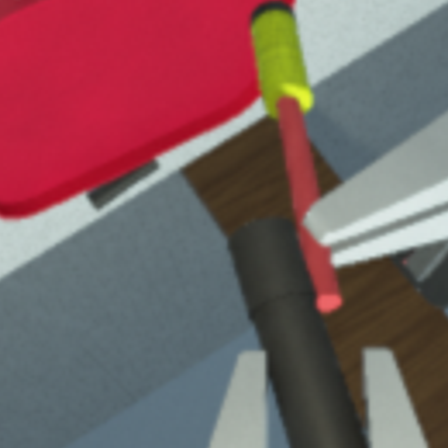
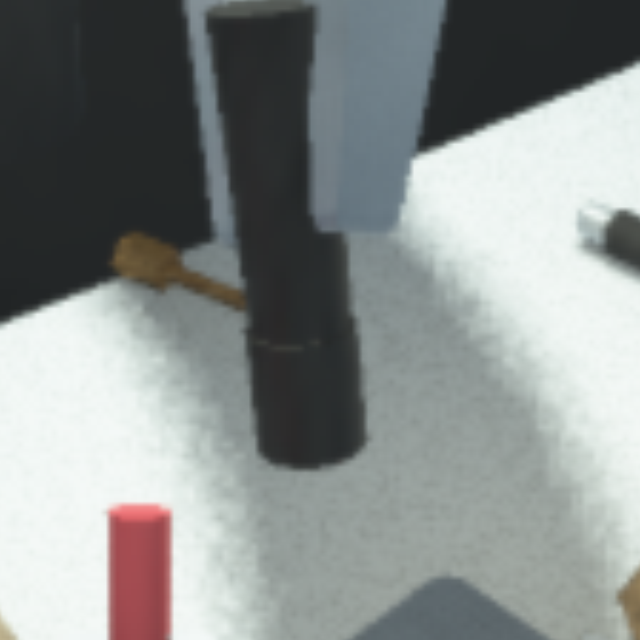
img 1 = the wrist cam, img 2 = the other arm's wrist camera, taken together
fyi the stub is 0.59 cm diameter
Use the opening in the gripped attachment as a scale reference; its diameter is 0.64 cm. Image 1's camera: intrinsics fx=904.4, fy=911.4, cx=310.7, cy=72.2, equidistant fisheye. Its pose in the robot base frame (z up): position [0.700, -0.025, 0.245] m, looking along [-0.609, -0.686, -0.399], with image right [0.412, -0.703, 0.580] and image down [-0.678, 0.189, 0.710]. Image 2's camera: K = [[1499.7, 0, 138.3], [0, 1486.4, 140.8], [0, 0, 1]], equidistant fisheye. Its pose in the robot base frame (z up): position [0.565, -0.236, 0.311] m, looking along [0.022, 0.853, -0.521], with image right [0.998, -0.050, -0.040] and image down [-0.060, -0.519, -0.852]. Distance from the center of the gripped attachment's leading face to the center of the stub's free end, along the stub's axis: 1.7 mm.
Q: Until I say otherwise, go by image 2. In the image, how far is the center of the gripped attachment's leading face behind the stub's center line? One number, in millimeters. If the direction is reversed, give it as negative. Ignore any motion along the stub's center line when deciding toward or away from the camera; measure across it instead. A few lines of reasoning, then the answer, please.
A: Image 2: leading end at (312, 446), stub at (138, 510)
Image 1: leading end at (260, 233), stub at (325, 303)
Let g be the gap along the axis, d the offset away from image 2's camera, and s the offset to the right in image 2
s ≈ 17.4 mm
In image 2 it looks 6.9 mm out along the axis: 0.97 g + 0.24 d - 0.02 s = 6.9
In image 1 it looks -8.8 mm across the axis (right is positive): -0.81 d + 0.58 s = -8.8
Solving: g = 1.7 mm, d = 23.3 mm
So: 23.3
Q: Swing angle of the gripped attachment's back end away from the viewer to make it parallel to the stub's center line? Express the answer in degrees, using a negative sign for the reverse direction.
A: 14
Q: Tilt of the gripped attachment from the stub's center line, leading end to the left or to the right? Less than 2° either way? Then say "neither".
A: right
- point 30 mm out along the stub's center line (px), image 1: (352, 440)
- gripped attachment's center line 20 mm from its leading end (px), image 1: (294, 340)
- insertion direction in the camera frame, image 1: [-0.15, -0.66, 0.74]
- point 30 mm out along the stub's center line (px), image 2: (138, 192)
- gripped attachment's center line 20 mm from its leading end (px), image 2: (295, 274)
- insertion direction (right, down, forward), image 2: [0.00, 1.00, -0.01]
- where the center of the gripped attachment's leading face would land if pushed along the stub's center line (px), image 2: (312, 461)
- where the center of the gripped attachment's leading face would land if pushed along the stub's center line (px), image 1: (259, 226)
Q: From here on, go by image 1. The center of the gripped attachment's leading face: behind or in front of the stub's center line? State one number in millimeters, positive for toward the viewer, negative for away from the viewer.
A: 27.4
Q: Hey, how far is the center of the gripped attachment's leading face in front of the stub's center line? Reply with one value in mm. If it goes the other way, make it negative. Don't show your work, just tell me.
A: 27.4
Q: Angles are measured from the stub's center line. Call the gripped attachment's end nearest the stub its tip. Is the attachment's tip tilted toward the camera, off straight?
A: Yes.
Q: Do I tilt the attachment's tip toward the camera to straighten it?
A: No.
